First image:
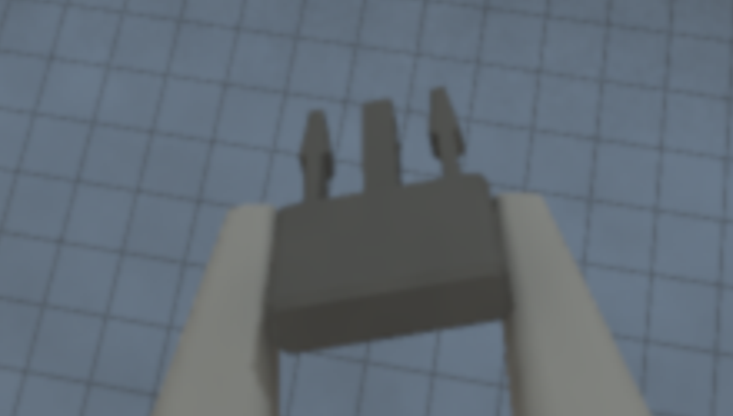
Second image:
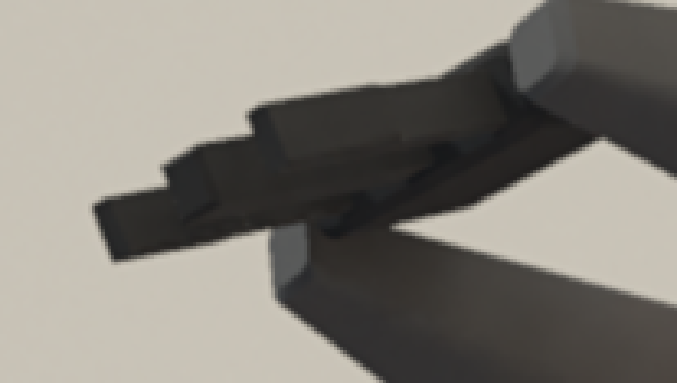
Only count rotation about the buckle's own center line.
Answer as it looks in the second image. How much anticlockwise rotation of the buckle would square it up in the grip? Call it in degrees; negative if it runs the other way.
8.5

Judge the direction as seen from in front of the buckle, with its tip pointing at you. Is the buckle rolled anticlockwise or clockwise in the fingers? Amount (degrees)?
8.5° clockwise

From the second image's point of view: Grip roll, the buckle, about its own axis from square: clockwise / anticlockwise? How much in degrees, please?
8.5° clockwise

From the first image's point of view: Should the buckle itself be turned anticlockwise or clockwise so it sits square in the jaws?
Clockwise
